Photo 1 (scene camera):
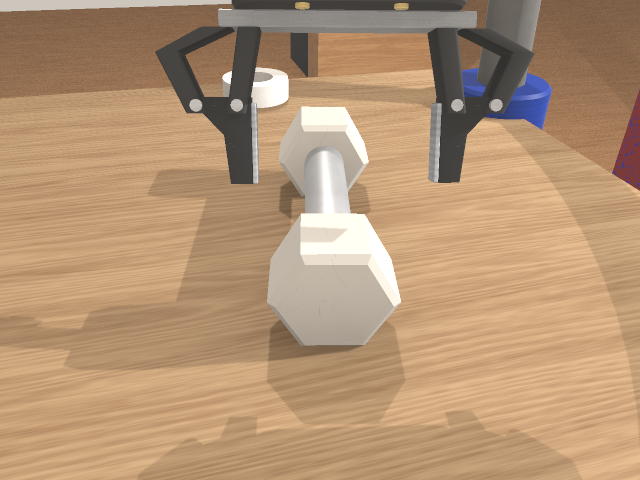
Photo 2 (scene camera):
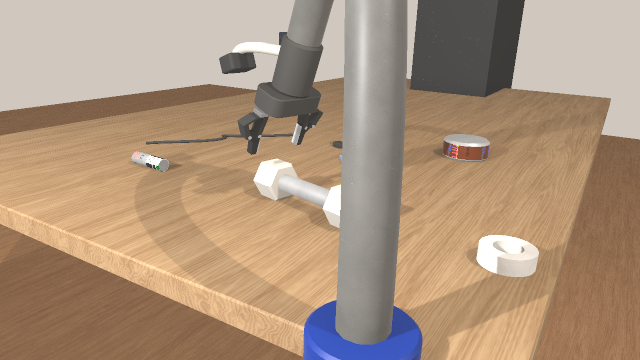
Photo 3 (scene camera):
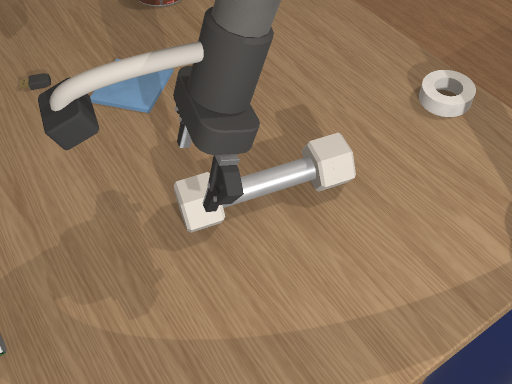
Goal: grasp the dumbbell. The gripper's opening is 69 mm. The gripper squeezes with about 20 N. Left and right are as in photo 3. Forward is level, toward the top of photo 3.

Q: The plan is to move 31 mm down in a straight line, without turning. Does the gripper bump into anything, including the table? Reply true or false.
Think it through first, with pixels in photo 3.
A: Path of the gripper's tip: (195, 174) to (200, 195)
Height above the table: 71 mm to 40 mm
Nothing is in the way.
Answer: false
